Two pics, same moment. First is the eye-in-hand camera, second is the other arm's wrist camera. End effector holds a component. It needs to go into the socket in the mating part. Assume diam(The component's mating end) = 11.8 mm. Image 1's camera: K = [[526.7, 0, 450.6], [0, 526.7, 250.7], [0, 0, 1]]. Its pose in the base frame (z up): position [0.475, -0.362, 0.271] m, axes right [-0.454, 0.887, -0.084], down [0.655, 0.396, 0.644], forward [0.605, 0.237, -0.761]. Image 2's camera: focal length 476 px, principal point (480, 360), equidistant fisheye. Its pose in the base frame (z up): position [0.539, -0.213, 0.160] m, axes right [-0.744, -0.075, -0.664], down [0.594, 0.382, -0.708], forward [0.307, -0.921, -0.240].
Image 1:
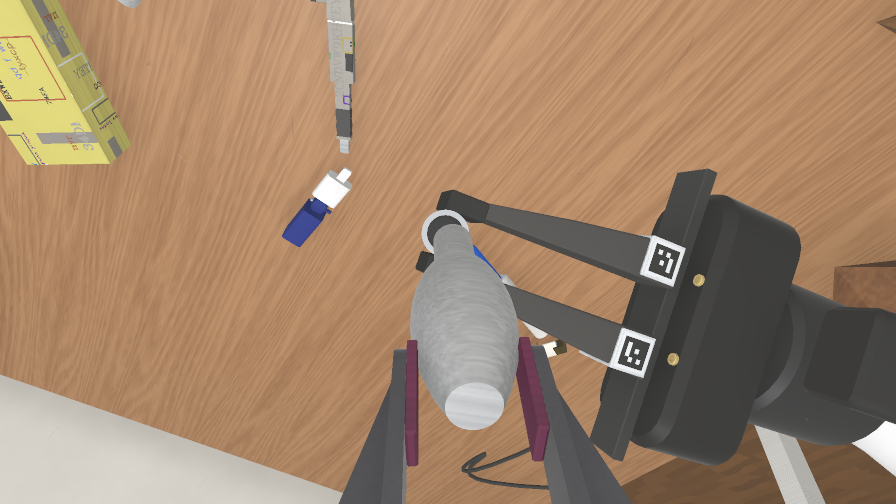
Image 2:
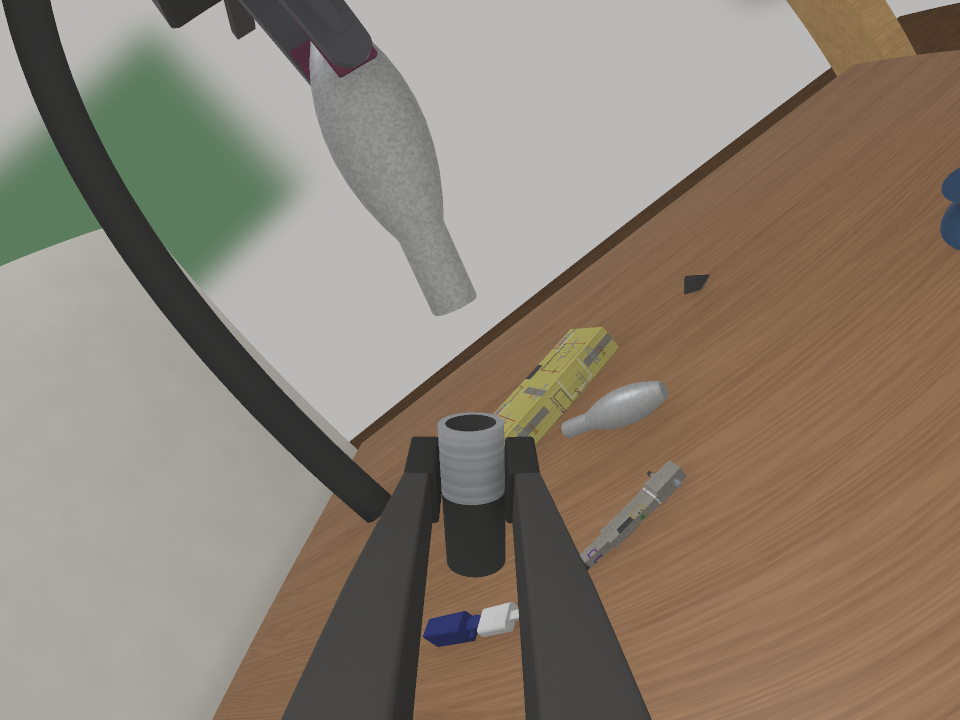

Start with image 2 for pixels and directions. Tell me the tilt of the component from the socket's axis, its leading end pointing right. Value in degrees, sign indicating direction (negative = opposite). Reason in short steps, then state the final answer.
Leading end at (455, 305)
50 mm back along its center line: (370, 120)
If it were straight, that would be at (449, 107)
The difference has a component of 77.4 px left
At about 4.14 px/mm, that's 77.4 / 4.14 = 18.7 mm
Its back end leans asin(18.7 / 50) = 22° that way, so its leading end points right
Final answer: 22
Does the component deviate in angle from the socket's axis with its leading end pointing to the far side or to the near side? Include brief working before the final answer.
If it were straight, the component would be seen about 85° from end-on
It's seen about 79° from end-on
Its back end leans 85 - 79 = 6° to the near side, so its leading end points to the far side
Final answer: Far side
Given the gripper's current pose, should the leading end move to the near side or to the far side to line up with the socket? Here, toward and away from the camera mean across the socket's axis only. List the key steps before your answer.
Leading end at (455, 305), socket at (470, 422)
Gap along the axis ≈ 30.7 mm
Pushed straight in, it lands at (460, 425)
Its miss has a component of 2.2 px to the near side
Scale that way ≈ 1.26 px/mm
Offset = 2.2 / 1.26 = 1.7 mm
Final answer: Far side
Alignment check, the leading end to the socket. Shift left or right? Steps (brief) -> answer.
Leading end at (455, 305), socket at (470, 422)
Gap along the axis ≈ 30.7 mm
Pushed straight in, it lands at (460, 425)
Its miss has a component of 10.6 px left
Scale that way ≈ 3.85 px/mm
Offset = 10.6 / 3.85 = 2.8 mm
Final answer: Right
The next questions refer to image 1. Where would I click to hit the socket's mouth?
(445, 233)
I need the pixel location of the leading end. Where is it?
(452, 241)
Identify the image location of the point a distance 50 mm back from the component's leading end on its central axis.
(463, 327)
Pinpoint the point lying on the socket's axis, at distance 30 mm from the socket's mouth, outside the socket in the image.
(449, 231)
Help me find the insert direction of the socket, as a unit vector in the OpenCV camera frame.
[-0.05, -0.01, 1.00]
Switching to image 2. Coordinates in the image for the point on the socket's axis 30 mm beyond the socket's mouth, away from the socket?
(466, 307)
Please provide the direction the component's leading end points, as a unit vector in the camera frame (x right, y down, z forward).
[0.40, 0.86, 0.31]
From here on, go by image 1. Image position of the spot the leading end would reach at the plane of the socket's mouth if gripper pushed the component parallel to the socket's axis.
(447, 242)
